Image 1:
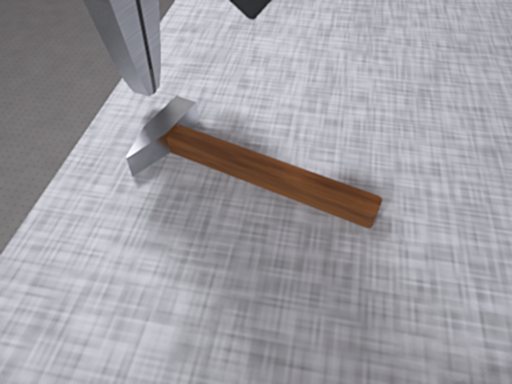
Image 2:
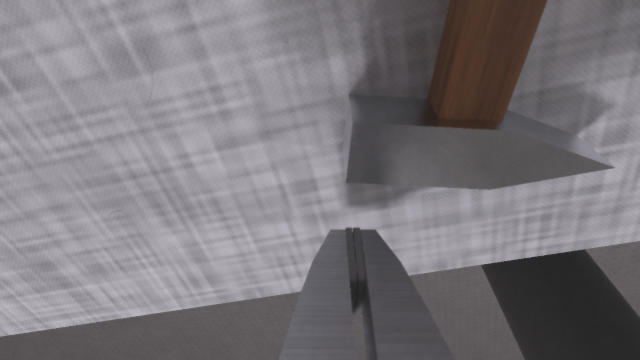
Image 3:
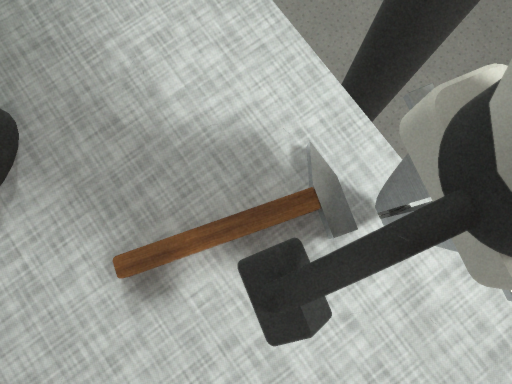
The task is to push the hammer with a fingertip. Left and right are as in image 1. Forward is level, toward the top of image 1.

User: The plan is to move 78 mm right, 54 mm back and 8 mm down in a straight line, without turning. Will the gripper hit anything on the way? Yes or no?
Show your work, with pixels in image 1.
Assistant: Path of the gripper's tip: (146, 91) to (236, 140)
Height above the table: 19 mm to 10 mm
After 19 mm, a finger hits the hammer at (166, 105).
Answer: Yes
